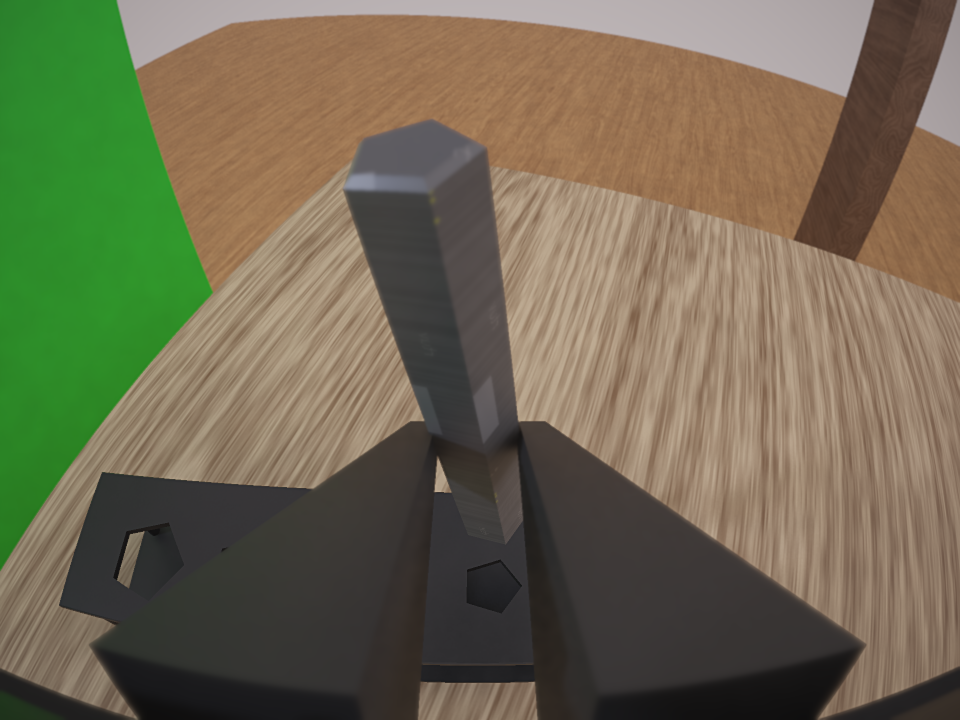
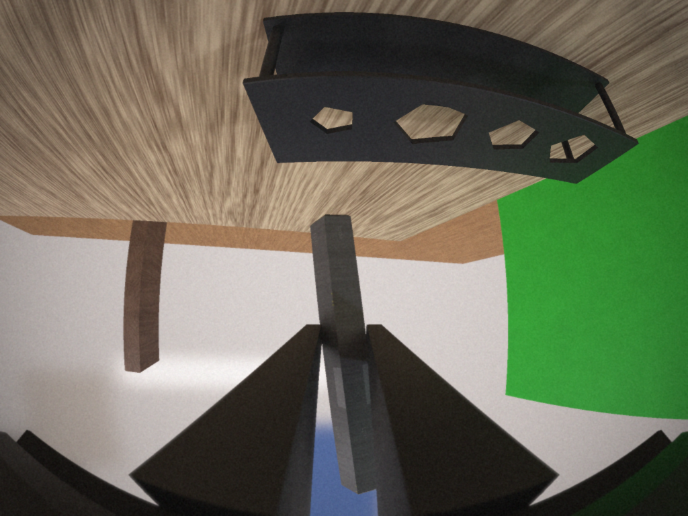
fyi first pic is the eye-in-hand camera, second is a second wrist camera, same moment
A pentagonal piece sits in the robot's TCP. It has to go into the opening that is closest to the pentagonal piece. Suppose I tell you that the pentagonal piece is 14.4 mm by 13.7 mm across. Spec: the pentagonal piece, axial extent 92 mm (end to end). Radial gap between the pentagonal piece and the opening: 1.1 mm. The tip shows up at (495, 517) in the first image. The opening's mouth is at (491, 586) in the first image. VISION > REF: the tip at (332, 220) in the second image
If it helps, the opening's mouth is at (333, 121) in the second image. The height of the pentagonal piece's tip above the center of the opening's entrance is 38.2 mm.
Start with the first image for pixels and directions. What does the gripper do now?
Swing the pentagonal piece's back end 6.5° right and 3.5° farther from the camera, pivoting on its tip. Move the pentagonal piece 4.7 mm closer to the camera. Then slide it straight in.
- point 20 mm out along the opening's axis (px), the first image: (493, 563)
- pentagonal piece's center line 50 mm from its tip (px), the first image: (465, 395)
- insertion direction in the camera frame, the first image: [0.00, 0.65, 0.76]
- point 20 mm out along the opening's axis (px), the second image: (332, 166)
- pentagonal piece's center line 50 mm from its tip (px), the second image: (349, 372)
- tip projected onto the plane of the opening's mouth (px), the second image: (333, 128)
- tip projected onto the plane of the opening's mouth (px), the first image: (491, 571)
